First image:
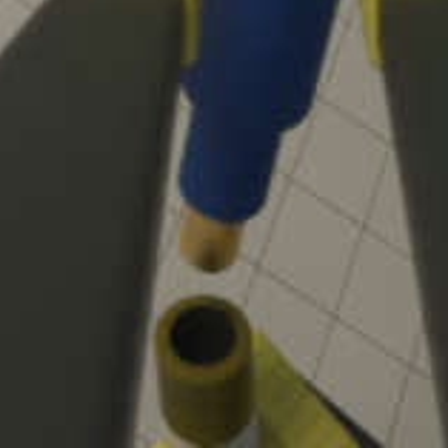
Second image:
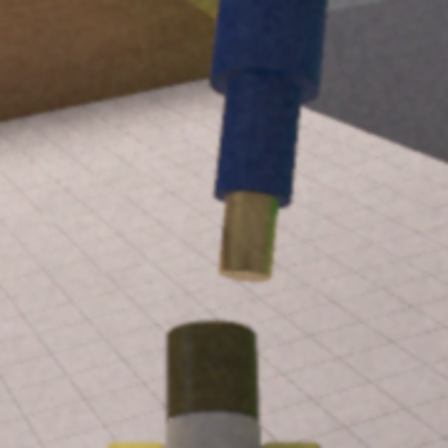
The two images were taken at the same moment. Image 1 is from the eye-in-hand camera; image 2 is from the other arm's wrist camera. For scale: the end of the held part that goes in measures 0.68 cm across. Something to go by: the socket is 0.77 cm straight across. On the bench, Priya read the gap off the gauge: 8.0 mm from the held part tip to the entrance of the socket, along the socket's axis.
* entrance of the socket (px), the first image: (202, 335)
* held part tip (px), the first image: (207, 248)
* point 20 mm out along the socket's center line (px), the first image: (193, 204)
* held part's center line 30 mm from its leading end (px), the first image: (255, 44)
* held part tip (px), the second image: (244, 276)
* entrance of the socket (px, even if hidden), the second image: (211, 333)
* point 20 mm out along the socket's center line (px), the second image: (208, 182)
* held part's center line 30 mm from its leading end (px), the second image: (268, 50)
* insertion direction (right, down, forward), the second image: [-0.01, 0.91, -0.41]
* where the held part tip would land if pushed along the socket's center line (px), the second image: (246, 338)
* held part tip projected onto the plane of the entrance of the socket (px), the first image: (211, 298)

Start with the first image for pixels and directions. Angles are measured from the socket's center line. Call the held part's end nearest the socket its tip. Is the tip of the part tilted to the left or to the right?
The tip is tilted to the left.

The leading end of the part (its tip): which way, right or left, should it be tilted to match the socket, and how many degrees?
Right, 12°

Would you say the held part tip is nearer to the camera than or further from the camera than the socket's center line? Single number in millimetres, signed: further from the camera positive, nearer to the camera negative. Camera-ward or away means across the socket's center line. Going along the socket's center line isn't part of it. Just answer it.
4.5

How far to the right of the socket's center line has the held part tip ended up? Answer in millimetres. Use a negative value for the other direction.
1.2

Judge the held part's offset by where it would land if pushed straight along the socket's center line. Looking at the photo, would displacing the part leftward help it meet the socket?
Yes

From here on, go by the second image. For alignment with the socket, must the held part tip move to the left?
yes

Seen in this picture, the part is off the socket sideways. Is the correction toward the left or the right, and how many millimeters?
Toward the left, 4.2 mm
